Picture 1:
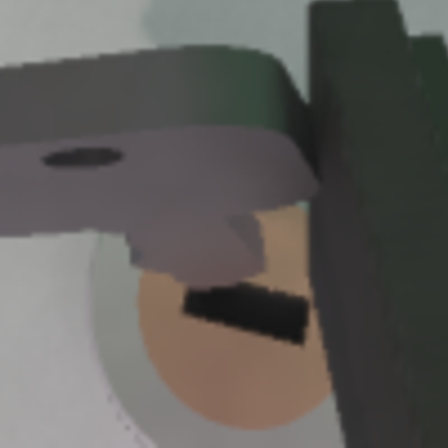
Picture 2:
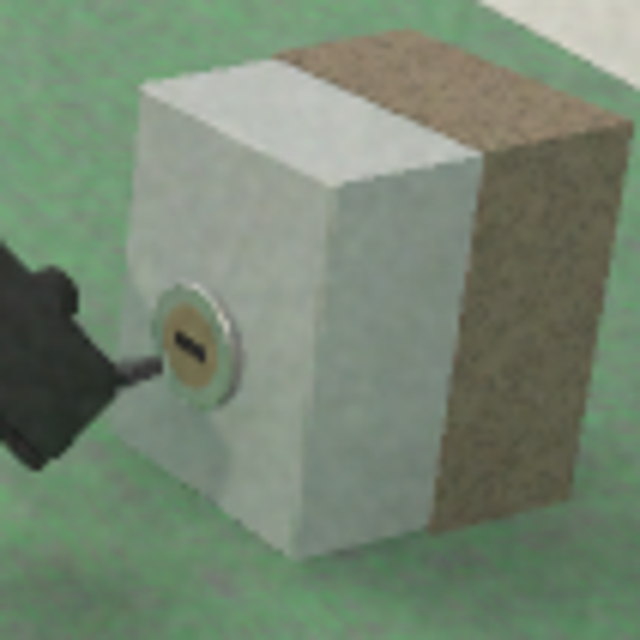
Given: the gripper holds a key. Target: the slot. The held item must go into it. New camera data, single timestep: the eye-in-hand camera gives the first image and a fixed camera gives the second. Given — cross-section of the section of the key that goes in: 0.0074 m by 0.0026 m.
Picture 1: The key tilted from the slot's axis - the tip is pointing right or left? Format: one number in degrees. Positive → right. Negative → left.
7

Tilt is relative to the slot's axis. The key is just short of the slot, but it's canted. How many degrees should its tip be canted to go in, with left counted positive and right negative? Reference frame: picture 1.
+7°
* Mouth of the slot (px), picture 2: (189, 346)
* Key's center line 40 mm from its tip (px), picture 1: (65, 102)
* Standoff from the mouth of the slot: 7.3 mm
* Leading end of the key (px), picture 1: (210, 264)
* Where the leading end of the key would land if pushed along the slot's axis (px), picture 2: (197, 356)
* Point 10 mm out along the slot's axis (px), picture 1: (240, 280)
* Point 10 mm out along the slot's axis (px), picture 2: (134, 358)

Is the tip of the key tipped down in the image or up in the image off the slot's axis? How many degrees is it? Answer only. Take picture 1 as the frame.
Down, 1 deg
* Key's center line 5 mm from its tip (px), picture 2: (131, 372)

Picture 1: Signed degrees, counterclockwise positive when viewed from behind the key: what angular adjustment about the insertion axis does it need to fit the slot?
-18
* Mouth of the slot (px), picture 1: (246, 306)
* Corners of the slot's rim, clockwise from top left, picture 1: (189, 266), (312, 298), (304, 347), (180, 314)
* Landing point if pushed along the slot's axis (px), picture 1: (215, 283)
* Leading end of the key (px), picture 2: (157, 365)

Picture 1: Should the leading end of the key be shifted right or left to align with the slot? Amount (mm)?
Right, 1.8 mm

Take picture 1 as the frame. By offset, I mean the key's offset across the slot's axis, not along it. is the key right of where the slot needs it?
no

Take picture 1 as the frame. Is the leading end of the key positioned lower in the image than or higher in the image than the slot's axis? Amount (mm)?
Higher, 1.3 mm

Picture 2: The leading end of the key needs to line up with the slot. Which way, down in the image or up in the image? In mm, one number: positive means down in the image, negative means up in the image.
-1.8

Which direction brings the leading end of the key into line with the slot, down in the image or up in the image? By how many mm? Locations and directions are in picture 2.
Up, 1.8 mm
